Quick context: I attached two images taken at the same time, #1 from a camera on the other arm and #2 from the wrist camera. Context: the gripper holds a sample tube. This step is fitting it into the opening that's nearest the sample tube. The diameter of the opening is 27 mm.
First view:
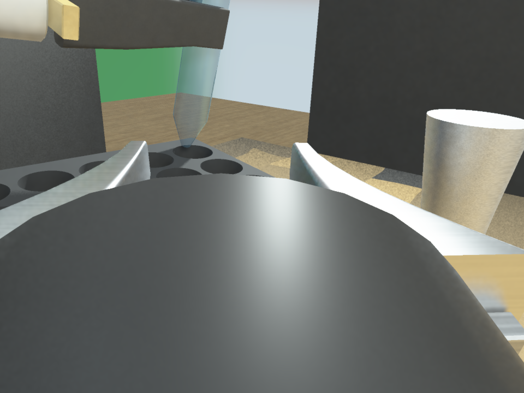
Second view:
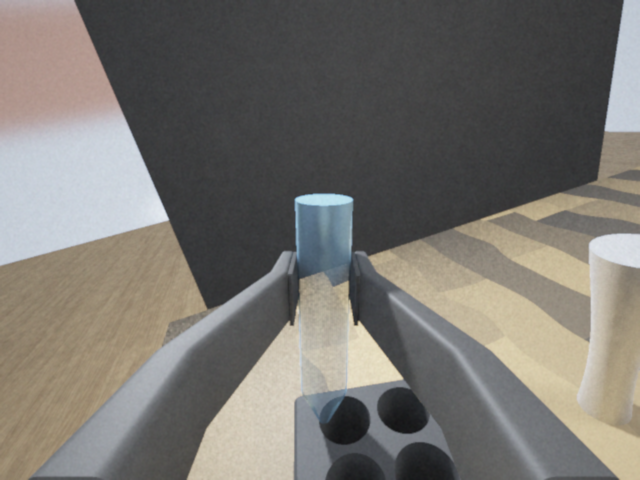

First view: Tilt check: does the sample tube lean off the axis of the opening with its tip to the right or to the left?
left
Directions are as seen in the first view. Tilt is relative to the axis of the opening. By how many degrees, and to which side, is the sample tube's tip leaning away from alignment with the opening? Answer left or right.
8 degrees, left
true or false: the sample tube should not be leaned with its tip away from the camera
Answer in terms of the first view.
true
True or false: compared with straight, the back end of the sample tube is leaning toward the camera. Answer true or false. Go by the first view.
true
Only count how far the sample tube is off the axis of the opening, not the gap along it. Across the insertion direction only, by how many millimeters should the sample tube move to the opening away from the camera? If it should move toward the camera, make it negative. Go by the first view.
-9 mm
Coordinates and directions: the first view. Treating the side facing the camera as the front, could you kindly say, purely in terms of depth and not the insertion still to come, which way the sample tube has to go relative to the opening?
Toward the front
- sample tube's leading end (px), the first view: [185, 145]
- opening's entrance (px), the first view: [192, 151]
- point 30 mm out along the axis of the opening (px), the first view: [194, 107]
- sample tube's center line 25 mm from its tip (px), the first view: [191, 111]
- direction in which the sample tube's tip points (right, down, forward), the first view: [-0.24, 0.86, 0.46]
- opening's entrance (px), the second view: [344, 418]
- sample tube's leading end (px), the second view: [323, 418]
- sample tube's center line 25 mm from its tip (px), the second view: [323, 380]
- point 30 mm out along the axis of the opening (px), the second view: [338, 376]
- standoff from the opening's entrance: 1 mm
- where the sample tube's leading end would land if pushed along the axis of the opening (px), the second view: [324, 419]
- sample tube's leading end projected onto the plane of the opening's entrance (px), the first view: [185, 146]
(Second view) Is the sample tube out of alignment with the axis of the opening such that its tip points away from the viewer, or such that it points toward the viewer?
toward
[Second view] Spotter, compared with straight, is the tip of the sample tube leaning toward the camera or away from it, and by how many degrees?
Toward the camera, 4°
